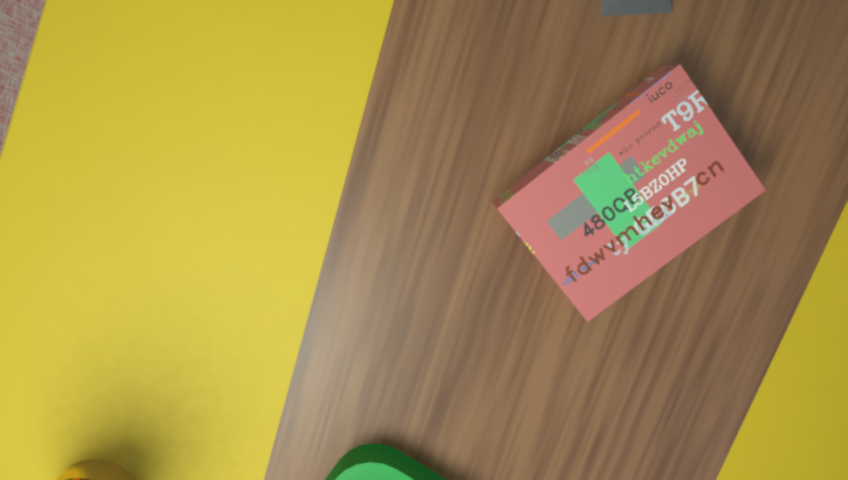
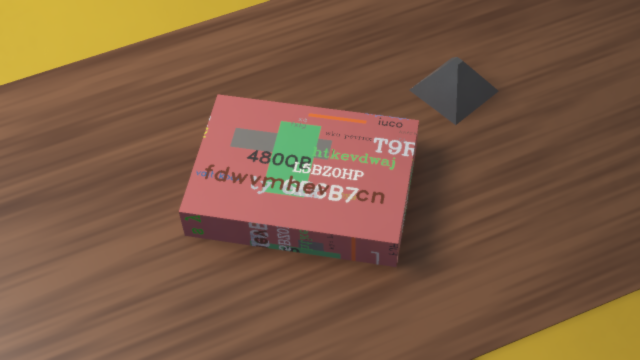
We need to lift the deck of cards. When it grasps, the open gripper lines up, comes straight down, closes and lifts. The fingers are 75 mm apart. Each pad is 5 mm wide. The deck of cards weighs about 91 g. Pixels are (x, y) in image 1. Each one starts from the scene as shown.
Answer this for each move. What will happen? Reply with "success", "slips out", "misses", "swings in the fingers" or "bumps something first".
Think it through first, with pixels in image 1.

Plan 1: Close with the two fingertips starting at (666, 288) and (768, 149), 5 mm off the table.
Way in: clear.
The fingers overlap it by 14 mm from their tips.
They meet a corner or a slope.
That's too steep for friction to hold.
Answer: slips out

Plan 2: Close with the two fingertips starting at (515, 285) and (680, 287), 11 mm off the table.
Way in: clear.
The fingers overlap it by 7 mm from their tips.
They meet a corner or a slope.
That's too steep for friction to hold.
Answer: slips out
